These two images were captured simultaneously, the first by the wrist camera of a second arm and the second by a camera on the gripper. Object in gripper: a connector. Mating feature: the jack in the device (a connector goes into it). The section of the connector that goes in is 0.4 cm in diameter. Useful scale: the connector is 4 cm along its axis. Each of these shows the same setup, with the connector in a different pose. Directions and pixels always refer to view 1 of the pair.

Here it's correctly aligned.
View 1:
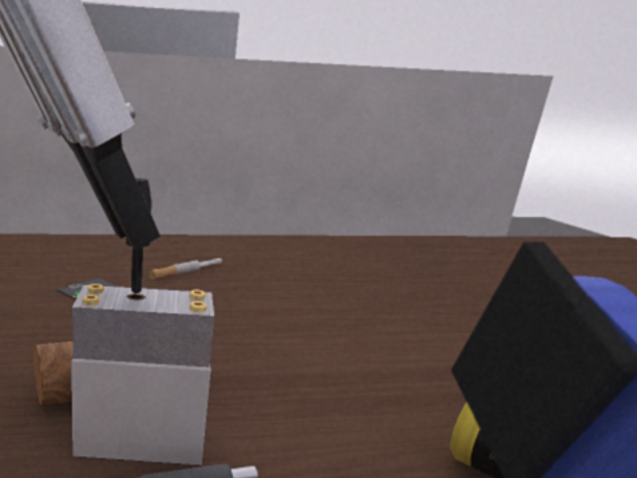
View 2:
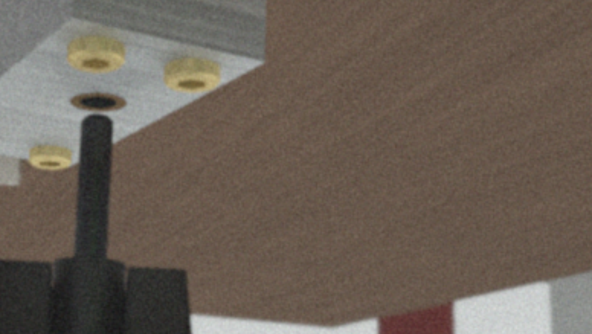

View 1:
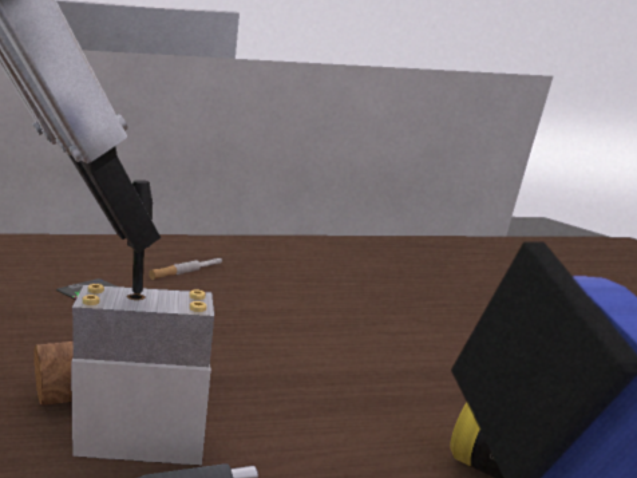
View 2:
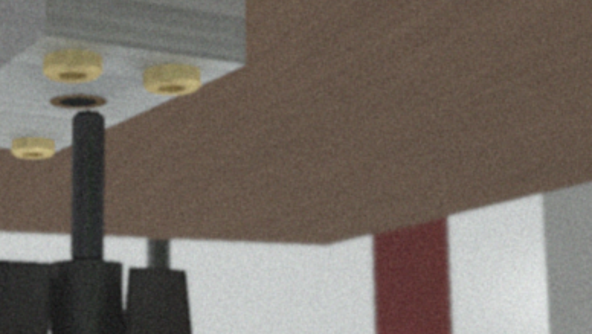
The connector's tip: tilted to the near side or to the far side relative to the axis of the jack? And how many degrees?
0°
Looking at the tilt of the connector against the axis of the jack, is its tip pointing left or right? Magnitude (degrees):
0°
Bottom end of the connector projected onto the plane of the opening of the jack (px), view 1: (137,295)

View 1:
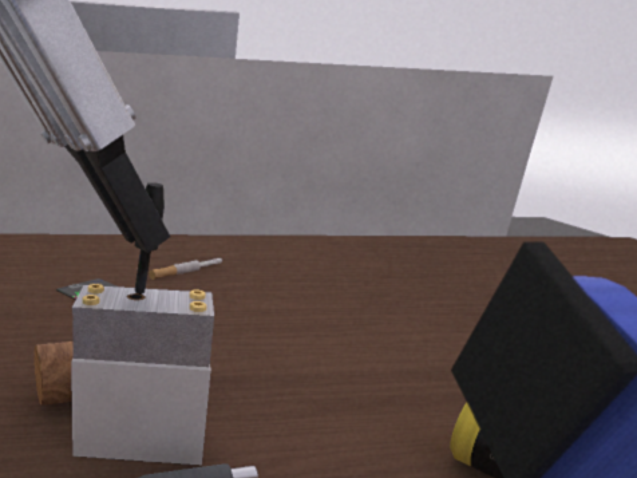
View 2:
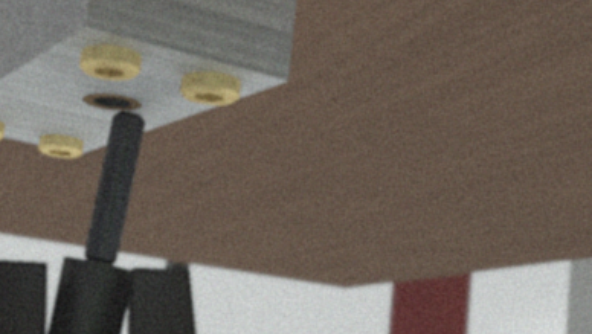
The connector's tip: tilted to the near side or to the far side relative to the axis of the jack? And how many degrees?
Far side, 3°
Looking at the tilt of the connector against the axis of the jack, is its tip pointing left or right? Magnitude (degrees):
Left, 6°
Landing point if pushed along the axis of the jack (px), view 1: (139,294)

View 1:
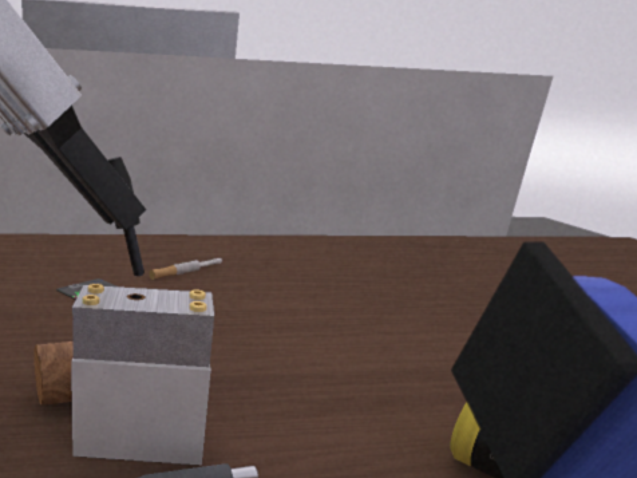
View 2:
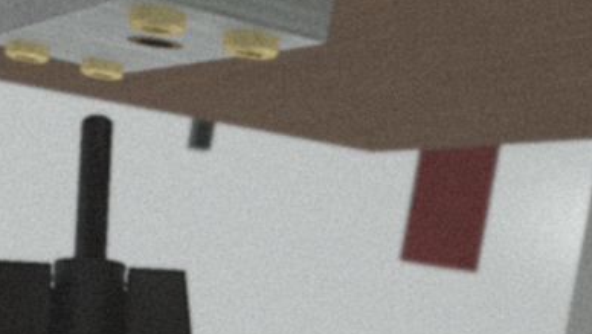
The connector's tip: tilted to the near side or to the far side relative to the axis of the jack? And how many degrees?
Near side, 2°
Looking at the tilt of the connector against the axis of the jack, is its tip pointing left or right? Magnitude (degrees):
Right, 14°
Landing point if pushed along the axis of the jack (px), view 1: (138,302)

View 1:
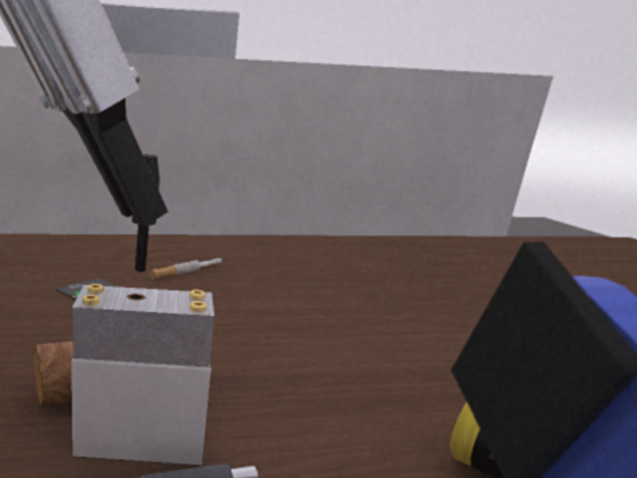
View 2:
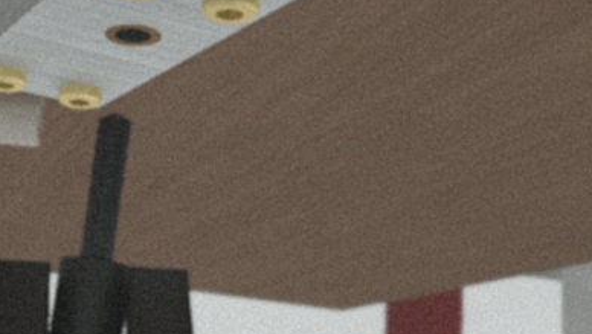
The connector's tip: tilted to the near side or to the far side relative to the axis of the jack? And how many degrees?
Far side, 2°
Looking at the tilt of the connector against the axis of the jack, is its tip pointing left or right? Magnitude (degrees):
Left, 2°
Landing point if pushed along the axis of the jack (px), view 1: (139,297)

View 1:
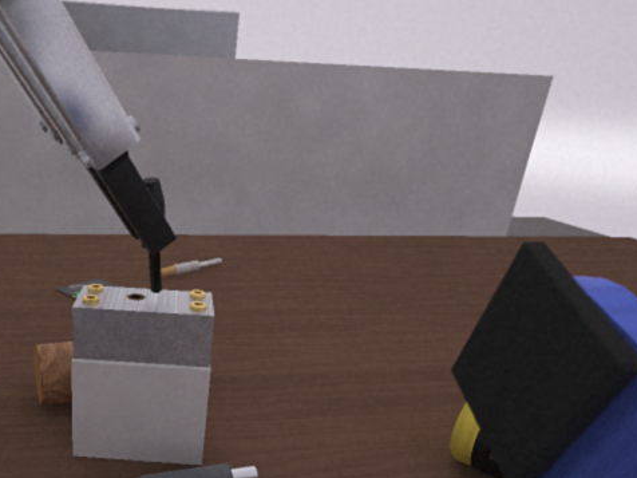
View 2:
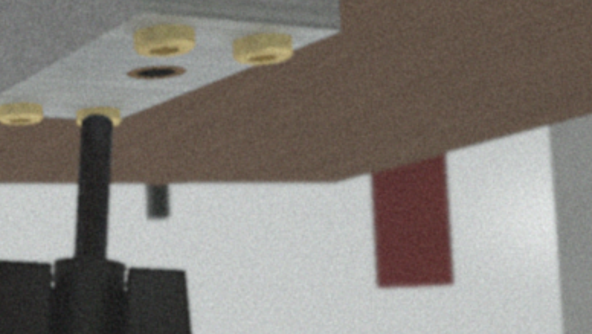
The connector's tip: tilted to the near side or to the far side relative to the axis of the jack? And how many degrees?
Far side, 7°
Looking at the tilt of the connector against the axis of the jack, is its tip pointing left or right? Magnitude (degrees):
Right, 5°
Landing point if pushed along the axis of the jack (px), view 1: (155,302)
